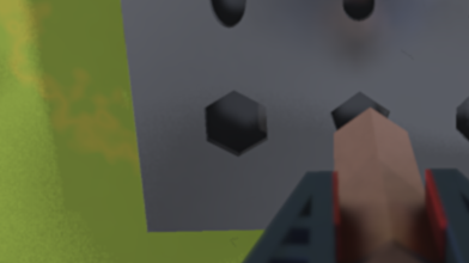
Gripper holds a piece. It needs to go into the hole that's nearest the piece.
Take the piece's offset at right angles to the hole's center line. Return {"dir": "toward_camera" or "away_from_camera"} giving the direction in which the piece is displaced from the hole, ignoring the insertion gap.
{"dir": "toward_camera"}
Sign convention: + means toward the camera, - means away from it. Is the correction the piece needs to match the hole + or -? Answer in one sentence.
The correction is -.
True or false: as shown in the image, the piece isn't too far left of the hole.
True
